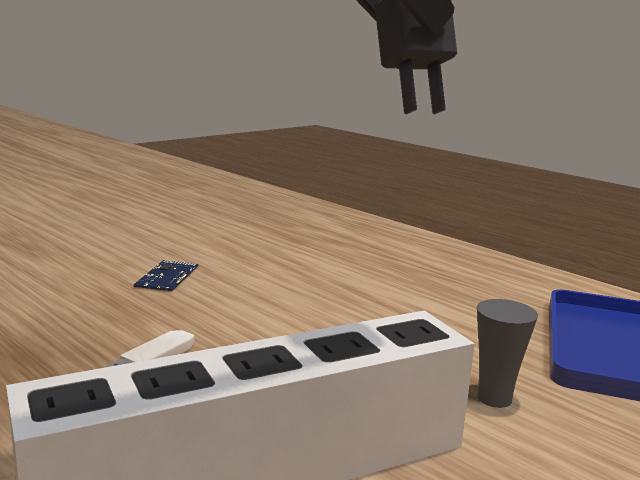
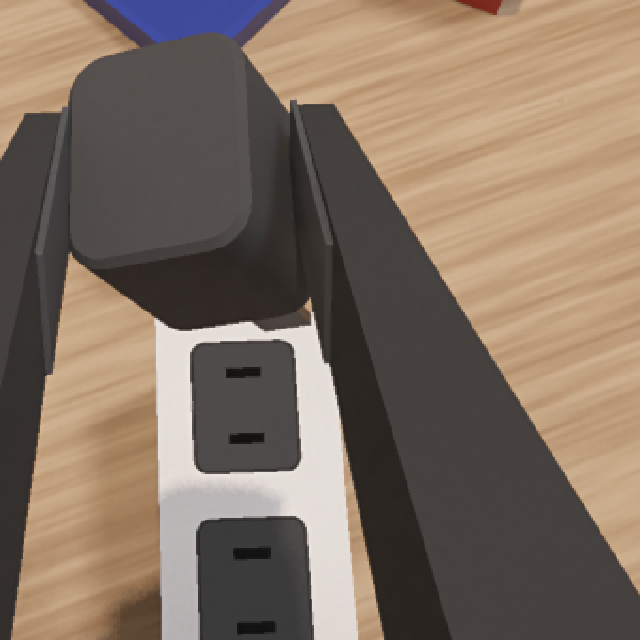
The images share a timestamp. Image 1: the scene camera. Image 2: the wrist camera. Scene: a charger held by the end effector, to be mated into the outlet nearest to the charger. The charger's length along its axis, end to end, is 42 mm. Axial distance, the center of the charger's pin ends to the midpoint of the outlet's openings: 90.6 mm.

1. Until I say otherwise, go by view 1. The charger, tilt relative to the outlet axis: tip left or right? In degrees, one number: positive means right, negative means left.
+11.8
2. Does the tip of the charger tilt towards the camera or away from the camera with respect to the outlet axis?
Towards
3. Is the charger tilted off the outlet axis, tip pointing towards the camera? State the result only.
Yes
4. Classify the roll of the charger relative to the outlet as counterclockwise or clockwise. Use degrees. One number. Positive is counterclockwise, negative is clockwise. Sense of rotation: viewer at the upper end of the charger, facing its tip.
0.0
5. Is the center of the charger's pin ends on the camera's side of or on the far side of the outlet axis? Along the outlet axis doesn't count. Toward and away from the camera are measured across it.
Camera's side
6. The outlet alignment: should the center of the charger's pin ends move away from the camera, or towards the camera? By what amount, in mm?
Away, 5.0 mm
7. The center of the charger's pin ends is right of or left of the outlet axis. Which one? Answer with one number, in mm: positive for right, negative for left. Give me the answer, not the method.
-3.2
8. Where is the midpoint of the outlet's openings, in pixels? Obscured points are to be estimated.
[412, 332]
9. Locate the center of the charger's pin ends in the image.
[425, 112]
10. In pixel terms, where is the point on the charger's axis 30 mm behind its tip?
[415, 31]
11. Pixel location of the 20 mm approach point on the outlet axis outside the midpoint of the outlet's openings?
[416, 287]
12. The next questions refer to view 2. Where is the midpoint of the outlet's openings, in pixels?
[244, 405]
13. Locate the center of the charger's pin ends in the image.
[285, 276]
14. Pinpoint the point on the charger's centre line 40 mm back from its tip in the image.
[161, 153]
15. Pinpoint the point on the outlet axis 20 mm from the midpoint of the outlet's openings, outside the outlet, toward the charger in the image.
[248, 378]
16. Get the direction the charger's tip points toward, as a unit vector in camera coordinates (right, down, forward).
[0.36, 0.43, 0.83]
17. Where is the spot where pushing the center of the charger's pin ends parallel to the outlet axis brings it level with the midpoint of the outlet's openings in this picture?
[257, 434]
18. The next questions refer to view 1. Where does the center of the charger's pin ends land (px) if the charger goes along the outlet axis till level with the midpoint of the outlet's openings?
[404, 336]
